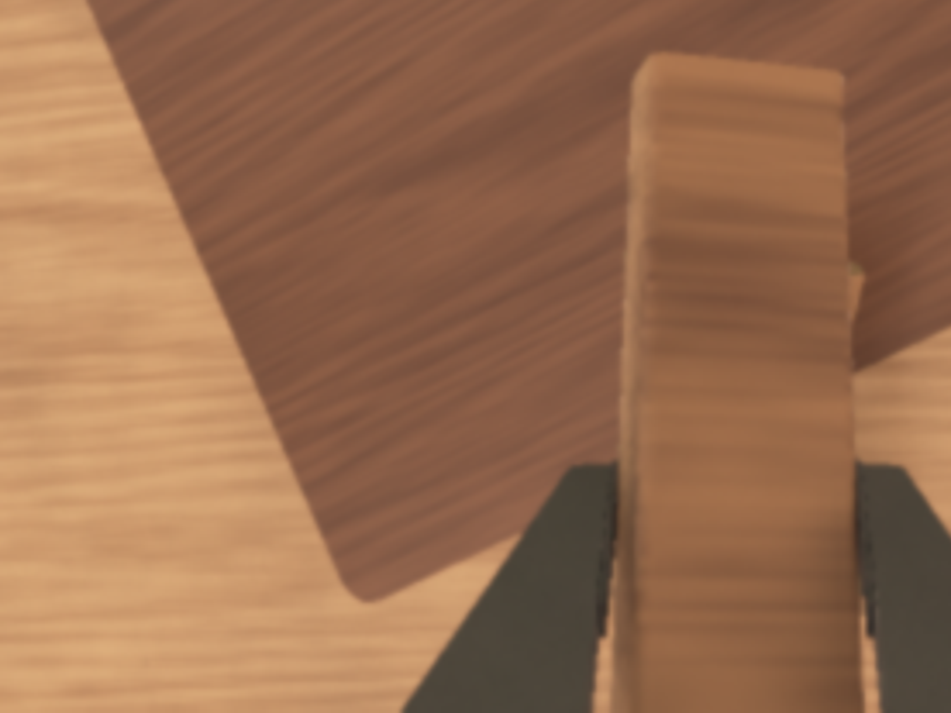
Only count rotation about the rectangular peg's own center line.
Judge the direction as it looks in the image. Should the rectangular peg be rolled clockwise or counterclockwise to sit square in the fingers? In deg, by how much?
Counterclockwise, 16.3°
